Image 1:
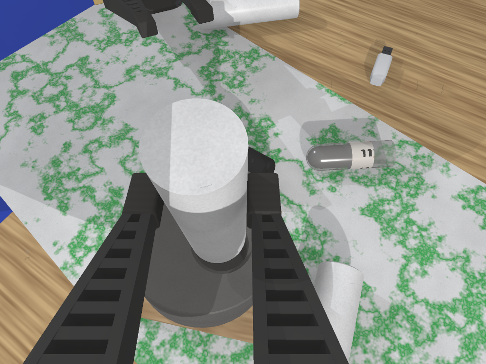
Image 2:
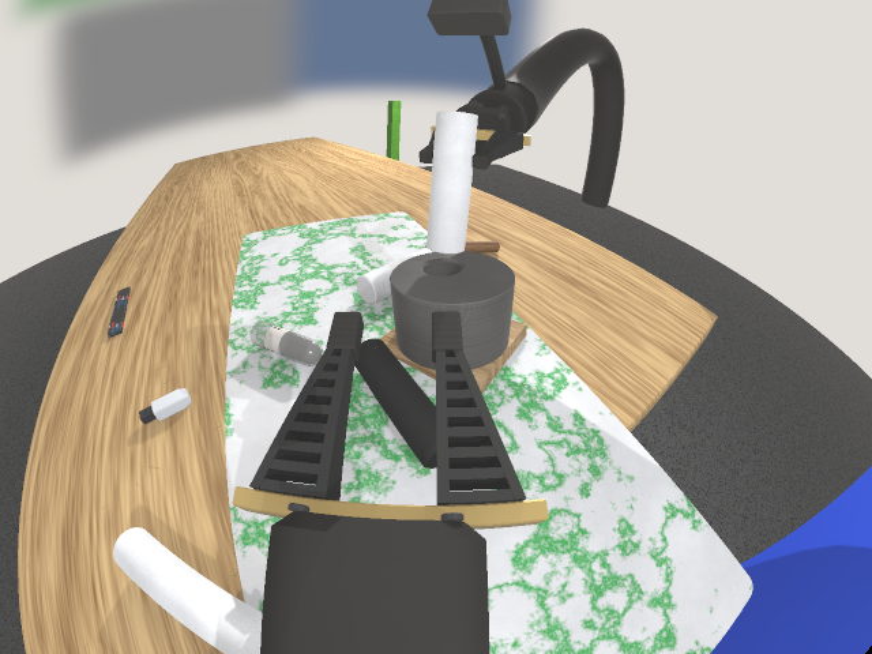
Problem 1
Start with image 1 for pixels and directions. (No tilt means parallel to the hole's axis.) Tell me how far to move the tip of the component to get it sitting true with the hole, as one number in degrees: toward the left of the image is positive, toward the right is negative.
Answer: 3.9°

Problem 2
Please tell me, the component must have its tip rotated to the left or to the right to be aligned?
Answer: To the left.

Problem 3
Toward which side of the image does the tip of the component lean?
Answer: Right

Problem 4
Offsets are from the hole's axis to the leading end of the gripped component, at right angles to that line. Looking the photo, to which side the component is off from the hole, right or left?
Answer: Left

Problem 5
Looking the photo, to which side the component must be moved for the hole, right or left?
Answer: Right

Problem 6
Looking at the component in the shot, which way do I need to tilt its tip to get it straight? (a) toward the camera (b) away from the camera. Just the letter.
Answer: a

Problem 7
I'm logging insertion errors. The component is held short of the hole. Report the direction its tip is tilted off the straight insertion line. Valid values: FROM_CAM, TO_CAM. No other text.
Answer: FROM_CAM

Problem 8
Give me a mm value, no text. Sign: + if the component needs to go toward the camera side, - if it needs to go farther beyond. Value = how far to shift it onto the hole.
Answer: -0.9

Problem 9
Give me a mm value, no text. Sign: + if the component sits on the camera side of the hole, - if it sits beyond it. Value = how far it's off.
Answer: 0.9
